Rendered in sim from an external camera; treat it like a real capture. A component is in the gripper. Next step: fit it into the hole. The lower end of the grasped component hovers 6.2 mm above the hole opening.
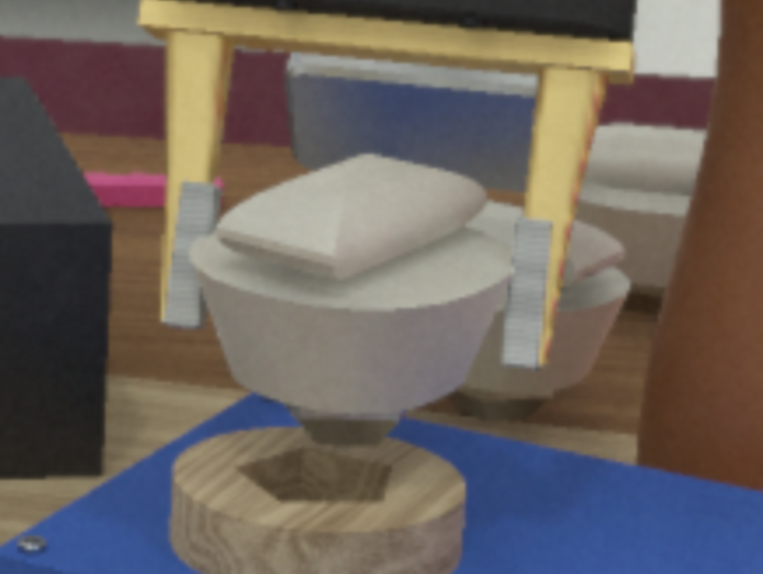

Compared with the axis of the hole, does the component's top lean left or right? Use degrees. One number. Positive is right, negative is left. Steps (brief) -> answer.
Tip at (345, 430)
30 mm back along its center line: (352, 274)
If it were straight, that would be at (354, 272)
The difference has a component of 2.4 px left
At about 5.56 px/mm, that's 2.4 / 5.56 = 0.4 mm
Its top leans asin(0.4 / 30) = 1° that way, so its tip points right
=> -1
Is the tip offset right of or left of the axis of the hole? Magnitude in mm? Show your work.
Tip at (345, 430), hole at (318, 476)
Gap along the axis ≈ 6.2 mm
Pushed straight in, it lands at (343, 463)
Its miss has a component of 24.2 px right
Scale that way ≈ 5.51 px/mm
Offset = 24.2 / 5.51 = 4.4 mm
=> 4.4 mm right
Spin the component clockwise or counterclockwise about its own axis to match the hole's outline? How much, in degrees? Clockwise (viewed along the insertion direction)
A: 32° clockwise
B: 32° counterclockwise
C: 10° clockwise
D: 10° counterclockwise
D
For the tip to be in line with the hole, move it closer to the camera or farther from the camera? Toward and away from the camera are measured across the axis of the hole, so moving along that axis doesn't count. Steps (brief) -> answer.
Tip at (345, 430), hole at (318, 476)
Gap along the axis ≈ 6.2 mm
Pushed straight in, it lands at (343, 463)
Its miss has a component of 15.2 px farther from the camera
Scale that way ≈ 1.94 px/mm
Offset = 15.2 / 1.94 = 7.8 mm
=> Closer
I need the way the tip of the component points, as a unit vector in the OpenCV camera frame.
[-0.03, 0.97, 0.22]
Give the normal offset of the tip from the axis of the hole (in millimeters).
9.0
